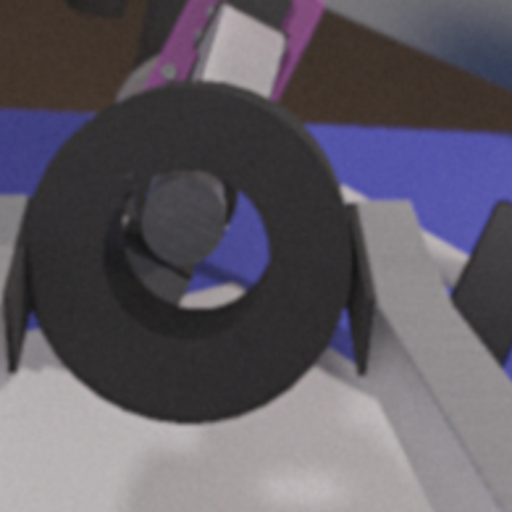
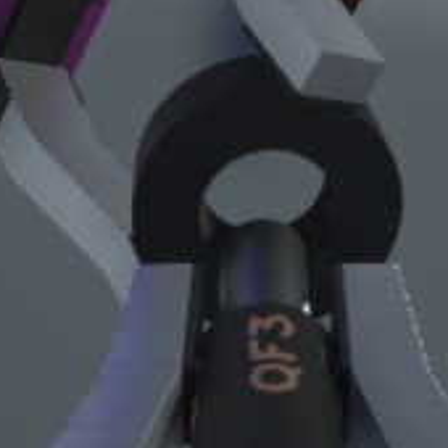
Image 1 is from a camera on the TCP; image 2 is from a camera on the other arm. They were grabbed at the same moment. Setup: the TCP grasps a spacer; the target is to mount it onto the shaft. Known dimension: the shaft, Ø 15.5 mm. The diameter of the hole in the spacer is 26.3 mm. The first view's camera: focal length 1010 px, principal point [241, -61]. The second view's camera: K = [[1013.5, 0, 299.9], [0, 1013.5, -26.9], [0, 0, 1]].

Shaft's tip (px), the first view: [184, 221]
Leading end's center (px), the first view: [197, 230]
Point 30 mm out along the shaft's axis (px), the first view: [181, 262]
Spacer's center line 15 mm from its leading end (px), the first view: [186, 251]
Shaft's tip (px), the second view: [262, 254]
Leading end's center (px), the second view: [269, 213]
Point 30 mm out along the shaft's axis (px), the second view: [259, 165]
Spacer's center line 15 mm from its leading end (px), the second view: [262, 177]
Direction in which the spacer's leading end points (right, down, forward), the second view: [0.12, 0.27, -0.96]
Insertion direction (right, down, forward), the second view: [0.06, 0.37, -0.93]
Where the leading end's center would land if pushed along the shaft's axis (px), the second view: [270, 245]
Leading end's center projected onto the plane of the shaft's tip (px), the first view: [197, 218]
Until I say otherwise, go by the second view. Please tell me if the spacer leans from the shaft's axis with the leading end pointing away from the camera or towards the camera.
Towards
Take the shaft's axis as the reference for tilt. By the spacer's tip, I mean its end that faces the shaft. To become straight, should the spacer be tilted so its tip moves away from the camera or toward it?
It should be tilted so its tip moves away from the camera.
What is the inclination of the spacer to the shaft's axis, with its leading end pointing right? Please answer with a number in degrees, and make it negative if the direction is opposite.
4
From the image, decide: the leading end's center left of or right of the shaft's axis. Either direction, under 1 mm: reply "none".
Right
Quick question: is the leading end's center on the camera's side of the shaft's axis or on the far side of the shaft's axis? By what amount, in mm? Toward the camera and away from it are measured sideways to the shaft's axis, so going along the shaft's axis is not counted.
Camera's side, 1.9 mm
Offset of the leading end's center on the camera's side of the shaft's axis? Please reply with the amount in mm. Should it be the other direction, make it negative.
1.9
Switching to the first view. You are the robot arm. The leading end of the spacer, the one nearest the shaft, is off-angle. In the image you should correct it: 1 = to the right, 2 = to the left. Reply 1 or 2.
2
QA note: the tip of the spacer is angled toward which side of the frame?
Right
